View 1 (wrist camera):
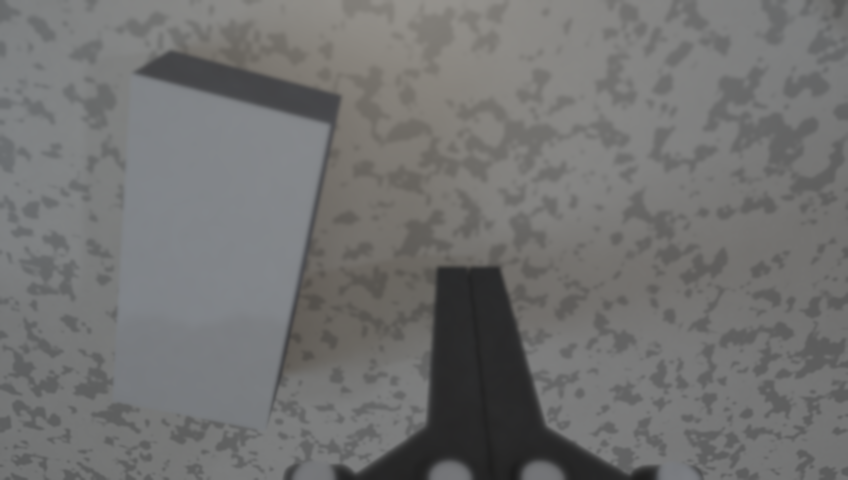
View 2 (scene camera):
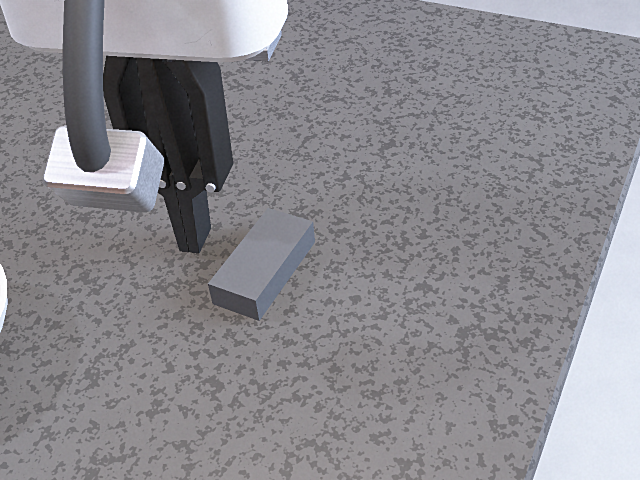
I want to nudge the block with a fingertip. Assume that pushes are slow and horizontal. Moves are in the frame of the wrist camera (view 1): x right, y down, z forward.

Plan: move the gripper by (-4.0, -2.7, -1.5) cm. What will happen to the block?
It slides, and turns counterclockwise by about 30° (seen from above).

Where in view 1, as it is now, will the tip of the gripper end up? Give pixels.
(227, 156)

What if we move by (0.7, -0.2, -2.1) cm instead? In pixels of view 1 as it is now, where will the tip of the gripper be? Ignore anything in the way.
(520, 318)
